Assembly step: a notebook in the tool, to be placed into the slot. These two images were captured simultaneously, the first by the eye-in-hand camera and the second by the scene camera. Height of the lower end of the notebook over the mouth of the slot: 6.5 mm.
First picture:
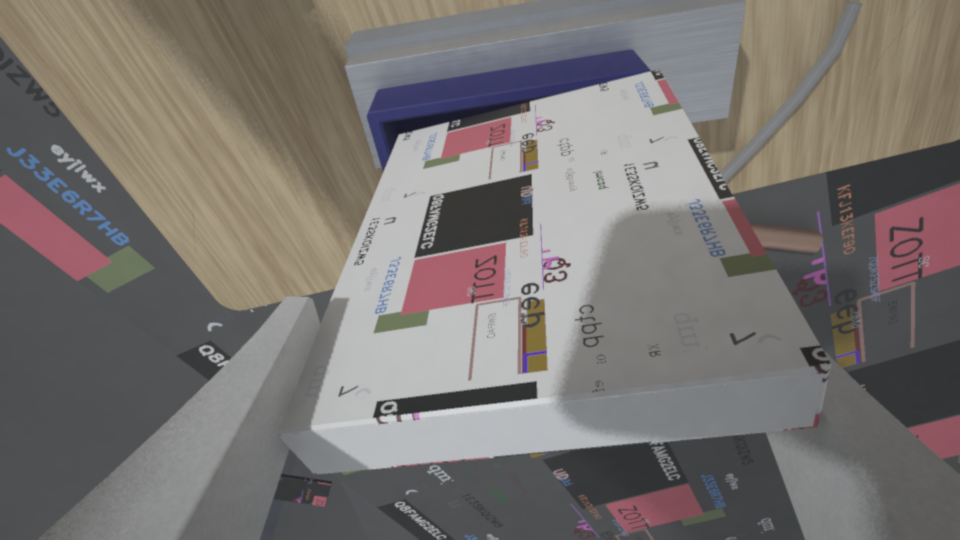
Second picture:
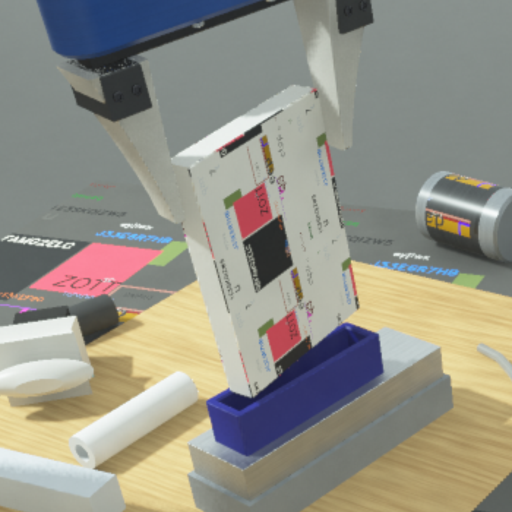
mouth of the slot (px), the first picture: (509, 127)
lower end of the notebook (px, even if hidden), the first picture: (526, 124)
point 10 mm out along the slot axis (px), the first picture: (511, 139)
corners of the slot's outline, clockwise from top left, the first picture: (381, 123), (637, 84), (636, 130), (393, 165)
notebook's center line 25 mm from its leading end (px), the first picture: (527, 161)
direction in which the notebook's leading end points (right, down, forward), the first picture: [0.06, -0.64, 0.76]
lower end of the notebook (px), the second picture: (297, 348)
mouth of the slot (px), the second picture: (295, 366)
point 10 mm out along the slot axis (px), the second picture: (292, 347)
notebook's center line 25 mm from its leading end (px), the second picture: (286, 303)
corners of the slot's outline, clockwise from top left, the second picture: (217, 399), (346, 326), (367, 335), (239, 409)
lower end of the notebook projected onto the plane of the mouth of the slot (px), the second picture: (299, 359)
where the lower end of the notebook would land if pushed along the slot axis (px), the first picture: (525, 116)
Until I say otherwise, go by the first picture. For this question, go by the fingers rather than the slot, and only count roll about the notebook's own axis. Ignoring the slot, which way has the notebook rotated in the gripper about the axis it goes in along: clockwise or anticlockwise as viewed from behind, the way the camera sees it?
anticlockwise
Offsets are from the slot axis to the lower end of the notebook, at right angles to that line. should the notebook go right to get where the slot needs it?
no
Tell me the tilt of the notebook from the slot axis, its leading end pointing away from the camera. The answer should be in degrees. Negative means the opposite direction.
-1
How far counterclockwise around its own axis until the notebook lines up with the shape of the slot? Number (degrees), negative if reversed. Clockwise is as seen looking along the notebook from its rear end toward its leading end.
-8
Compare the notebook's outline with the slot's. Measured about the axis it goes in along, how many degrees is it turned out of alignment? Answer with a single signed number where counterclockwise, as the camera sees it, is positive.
+8 degrees
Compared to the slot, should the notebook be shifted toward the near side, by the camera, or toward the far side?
Toward the far side, 2.6 mm.
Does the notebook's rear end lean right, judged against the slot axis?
no
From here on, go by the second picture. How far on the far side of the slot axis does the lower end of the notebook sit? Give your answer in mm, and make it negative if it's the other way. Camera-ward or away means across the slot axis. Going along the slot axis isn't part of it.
5.7
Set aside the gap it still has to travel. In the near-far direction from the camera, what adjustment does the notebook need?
Move it nearer the camera.
